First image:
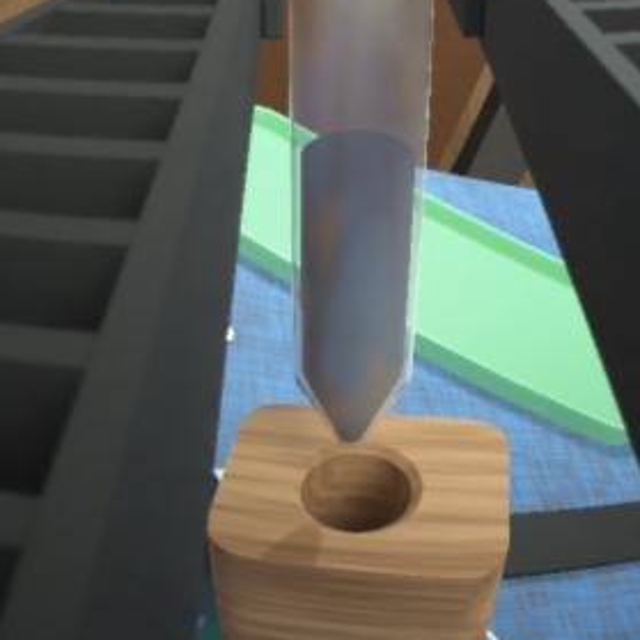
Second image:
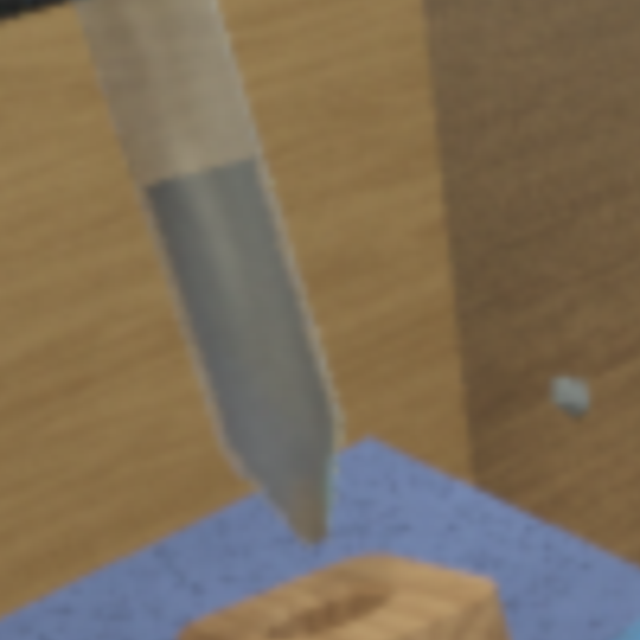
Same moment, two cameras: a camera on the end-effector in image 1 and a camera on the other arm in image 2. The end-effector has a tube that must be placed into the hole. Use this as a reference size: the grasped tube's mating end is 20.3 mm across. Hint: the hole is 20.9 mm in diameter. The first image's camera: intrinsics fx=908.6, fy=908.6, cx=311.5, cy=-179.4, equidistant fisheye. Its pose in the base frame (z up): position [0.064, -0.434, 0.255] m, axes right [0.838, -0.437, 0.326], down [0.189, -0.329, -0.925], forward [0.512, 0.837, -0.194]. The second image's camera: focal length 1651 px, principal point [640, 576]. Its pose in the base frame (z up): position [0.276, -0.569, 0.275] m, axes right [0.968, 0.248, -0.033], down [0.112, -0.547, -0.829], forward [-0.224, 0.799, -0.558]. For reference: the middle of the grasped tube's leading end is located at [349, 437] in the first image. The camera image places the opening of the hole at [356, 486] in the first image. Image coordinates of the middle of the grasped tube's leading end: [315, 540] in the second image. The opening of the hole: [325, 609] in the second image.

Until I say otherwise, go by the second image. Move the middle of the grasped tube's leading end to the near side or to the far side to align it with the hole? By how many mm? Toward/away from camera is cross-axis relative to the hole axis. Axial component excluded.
Near side, 2.8 mm

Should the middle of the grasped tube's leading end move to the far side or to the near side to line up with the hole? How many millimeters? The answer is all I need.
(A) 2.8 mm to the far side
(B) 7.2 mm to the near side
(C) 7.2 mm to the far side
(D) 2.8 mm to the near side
D

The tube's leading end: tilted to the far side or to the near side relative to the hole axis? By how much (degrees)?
0 degrees

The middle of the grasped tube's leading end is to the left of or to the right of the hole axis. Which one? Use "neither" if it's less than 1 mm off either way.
Right
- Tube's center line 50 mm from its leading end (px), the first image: [356, 221]
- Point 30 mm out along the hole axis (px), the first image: [361, 378]
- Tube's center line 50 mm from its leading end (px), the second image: [222, 246]
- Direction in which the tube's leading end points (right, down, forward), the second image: [0.23, 0.92, 0.31]
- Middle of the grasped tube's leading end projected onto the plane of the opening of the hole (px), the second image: [335, 602]
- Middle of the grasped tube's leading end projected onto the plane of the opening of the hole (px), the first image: [348, 474]
